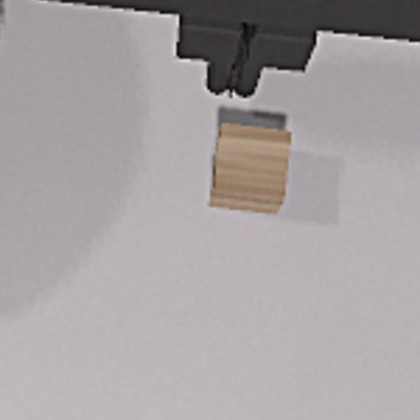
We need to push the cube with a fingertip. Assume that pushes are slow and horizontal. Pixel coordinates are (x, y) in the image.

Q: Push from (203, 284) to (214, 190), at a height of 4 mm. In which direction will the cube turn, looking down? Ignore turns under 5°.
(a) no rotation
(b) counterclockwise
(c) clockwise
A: c
